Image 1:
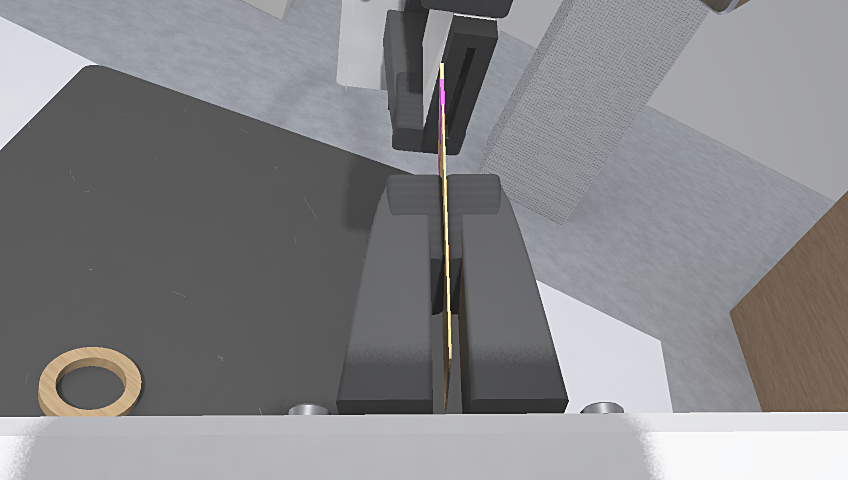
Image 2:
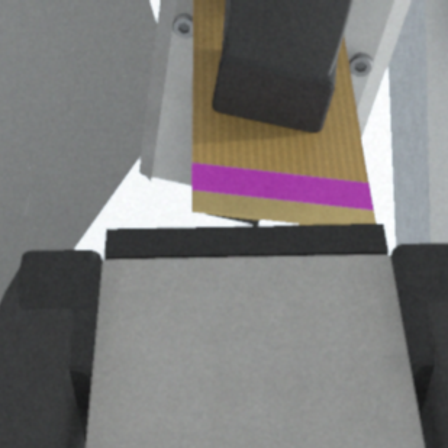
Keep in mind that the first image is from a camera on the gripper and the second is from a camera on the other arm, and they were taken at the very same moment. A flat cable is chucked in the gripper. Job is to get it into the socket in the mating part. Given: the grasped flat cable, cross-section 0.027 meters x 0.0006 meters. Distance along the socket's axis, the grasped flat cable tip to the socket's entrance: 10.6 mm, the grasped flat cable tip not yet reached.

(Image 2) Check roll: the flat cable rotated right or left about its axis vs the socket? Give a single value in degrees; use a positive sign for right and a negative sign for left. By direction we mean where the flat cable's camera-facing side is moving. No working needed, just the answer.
10
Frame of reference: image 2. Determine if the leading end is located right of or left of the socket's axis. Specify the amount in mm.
Right, 5.8 mm
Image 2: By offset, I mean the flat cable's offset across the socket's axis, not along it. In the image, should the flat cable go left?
Yes
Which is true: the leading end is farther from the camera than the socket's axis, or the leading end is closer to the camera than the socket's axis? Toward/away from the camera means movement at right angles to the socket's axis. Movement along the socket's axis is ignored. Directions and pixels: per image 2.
Farther
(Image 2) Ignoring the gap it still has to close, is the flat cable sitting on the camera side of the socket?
No
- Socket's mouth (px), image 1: (457, 97)
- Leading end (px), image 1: (440, 112)
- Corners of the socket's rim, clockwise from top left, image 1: (468, 48), (475, 49), (448, 138), (441, 137)
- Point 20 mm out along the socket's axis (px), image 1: (460, 171)
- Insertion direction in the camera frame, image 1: [0.00, -0.86, 0.51]
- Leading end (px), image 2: (285, 221)
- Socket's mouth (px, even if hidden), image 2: (244, 250)
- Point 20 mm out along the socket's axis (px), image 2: (240, 150)
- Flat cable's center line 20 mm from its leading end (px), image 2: (278, 131)
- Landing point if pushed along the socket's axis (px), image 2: (290, 276)
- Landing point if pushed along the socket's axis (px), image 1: (439, 74)
